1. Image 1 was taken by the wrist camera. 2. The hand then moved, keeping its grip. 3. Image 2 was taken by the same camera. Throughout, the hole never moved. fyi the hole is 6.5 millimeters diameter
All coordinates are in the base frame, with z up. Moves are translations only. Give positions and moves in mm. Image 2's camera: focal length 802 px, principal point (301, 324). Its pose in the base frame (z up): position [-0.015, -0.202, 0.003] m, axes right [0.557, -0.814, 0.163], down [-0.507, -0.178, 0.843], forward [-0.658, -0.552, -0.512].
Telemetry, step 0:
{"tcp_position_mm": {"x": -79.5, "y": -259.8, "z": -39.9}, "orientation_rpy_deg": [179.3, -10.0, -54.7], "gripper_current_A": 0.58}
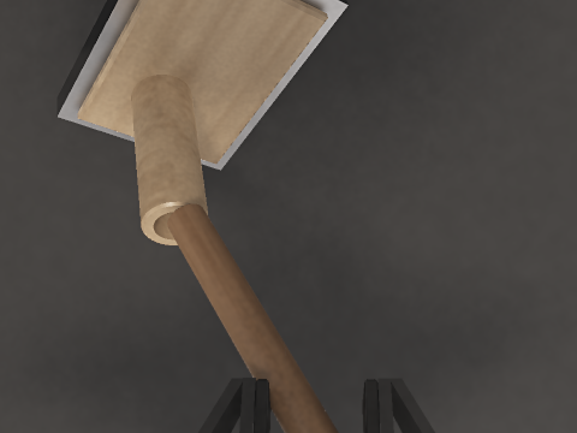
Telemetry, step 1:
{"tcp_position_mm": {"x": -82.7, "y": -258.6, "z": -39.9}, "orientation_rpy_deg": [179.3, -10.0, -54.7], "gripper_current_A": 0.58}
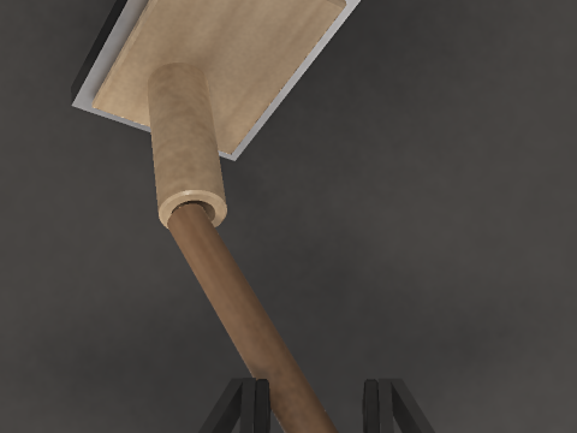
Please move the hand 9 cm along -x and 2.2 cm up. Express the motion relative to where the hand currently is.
{"x": -90.0, "y": 0.0, "z": 22.0}
